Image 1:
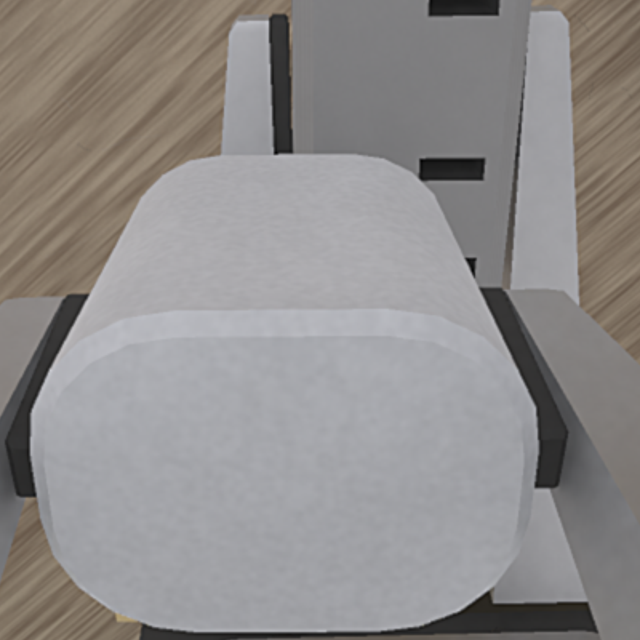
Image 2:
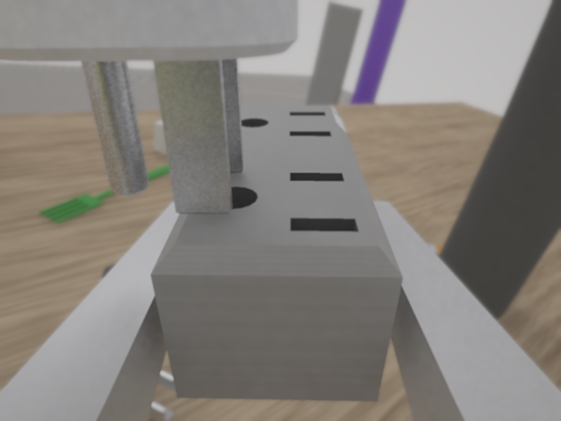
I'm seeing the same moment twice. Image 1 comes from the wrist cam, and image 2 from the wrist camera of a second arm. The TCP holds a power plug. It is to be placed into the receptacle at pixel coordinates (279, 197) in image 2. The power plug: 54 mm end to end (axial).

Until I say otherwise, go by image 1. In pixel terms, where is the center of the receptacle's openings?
(405, 220)
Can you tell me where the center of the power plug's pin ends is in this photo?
(289, 215)
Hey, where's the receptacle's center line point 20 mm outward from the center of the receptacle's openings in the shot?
(429, 297)
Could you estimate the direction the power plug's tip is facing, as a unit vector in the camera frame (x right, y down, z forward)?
[0.01, -0.40, 0.92]
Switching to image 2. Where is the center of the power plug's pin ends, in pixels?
(175, 189)
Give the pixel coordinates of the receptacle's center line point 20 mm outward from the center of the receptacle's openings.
(279, 25)
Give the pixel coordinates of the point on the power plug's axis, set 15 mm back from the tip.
(157, 68)
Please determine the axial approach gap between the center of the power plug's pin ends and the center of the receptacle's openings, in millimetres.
0.5
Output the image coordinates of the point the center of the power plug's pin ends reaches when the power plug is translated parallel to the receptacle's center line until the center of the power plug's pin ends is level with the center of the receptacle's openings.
(175, 193)
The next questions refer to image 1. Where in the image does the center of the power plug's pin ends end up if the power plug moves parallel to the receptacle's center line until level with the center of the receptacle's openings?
(289, 214)
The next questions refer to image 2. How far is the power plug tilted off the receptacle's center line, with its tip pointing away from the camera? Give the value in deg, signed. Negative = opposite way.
-3
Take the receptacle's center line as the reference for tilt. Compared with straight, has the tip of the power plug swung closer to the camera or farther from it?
closer
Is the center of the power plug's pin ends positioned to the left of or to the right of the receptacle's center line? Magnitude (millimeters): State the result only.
13.3 mm left
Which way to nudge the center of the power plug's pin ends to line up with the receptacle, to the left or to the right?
right
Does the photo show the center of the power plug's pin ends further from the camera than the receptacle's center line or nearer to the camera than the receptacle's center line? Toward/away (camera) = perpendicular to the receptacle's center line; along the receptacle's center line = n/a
further
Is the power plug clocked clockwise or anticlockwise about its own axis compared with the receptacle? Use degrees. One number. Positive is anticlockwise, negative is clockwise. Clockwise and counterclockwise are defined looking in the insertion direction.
0
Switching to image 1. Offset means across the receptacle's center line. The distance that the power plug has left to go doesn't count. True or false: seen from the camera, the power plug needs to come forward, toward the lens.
False
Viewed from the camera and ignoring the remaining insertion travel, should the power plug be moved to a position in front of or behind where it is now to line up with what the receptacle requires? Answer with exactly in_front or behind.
behind
